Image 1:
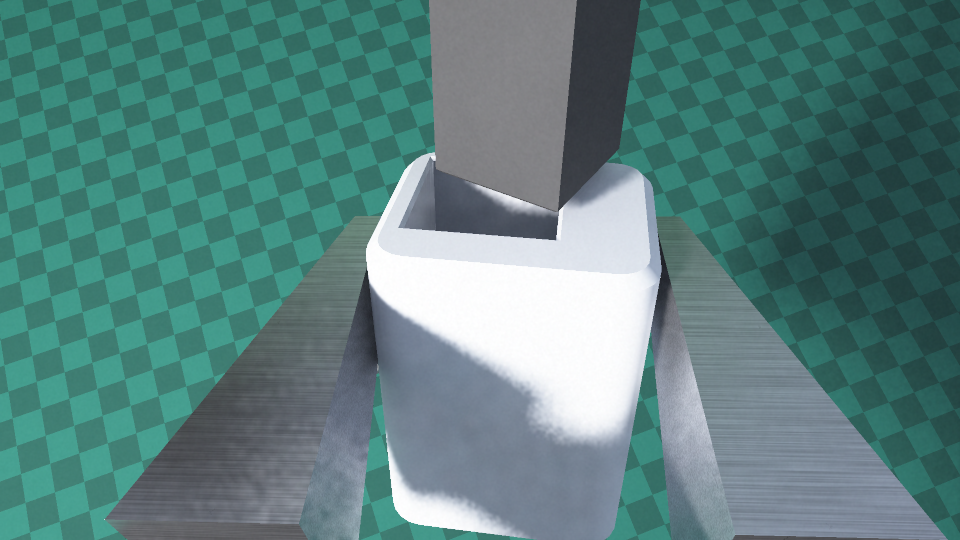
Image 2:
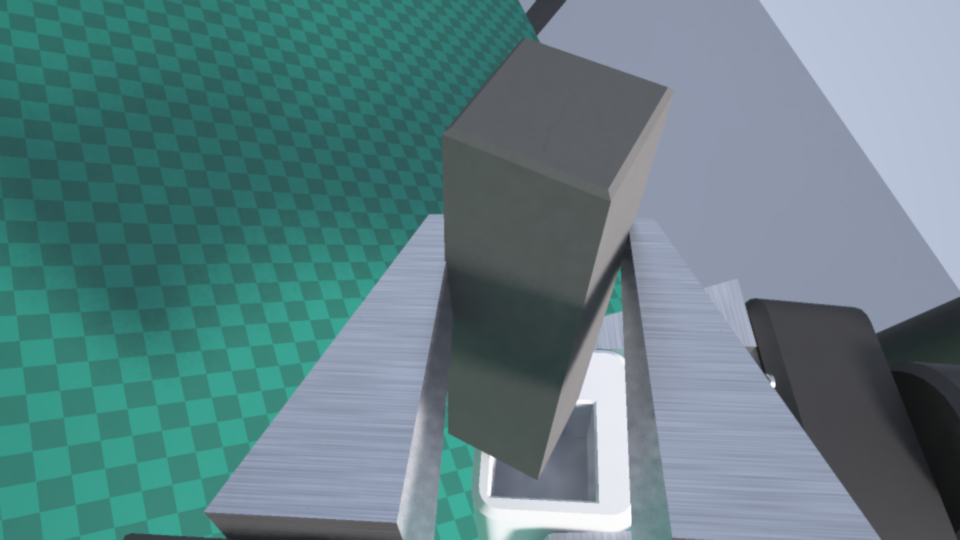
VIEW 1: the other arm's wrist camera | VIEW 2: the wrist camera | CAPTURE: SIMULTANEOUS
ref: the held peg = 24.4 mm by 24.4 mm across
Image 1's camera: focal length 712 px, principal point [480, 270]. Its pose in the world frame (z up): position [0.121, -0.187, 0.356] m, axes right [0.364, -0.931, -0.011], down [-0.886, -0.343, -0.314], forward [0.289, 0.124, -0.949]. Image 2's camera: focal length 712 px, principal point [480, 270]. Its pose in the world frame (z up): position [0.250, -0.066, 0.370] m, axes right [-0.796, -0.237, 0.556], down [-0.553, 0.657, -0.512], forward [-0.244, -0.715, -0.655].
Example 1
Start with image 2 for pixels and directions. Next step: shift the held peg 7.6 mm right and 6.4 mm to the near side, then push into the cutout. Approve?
No. Swing the held peg's rear end 4.0 deg left, pivoting on its tip. Twist it 24.3 deg counterclockwise, as seen from its rear end. Then make that move, and guide it straight in.

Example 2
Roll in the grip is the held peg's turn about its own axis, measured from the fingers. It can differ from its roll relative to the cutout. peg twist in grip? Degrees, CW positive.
+24.3°

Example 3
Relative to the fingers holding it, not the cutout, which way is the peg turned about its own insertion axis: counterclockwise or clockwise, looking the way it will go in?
Clockwise
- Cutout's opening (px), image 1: [489, 194]
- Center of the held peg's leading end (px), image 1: [529, 163]
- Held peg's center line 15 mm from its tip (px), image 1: [533, 86]
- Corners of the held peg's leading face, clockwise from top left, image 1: [443, 172], [507, 122], [611, 153], [555, 211]
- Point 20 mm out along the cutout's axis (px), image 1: [490, 85]
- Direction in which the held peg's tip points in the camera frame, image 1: [0.00, 0.77, 0.64]
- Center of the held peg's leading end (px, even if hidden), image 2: [514, 417]
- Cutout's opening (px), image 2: [543, 447]
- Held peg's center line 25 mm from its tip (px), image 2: [521, 369]
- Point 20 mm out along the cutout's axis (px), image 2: [546, 413]
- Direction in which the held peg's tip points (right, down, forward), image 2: [-0.03, 0.59, 0.81]
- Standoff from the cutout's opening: 2.8 mm
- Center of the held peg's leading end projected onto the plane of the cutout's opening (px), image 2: [514, 421]
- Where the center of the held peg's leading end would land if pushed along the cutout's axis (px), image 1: [528, 176]

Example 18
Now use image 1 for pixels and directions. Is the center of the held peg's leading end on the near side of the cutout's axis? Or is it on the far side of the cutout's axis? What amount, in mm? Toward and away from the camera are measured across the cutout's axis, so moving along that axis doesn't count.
6.9 mm to the far side

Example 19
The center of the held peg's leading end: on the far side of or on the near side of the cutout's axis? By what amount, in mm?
6.9 mm to the far side
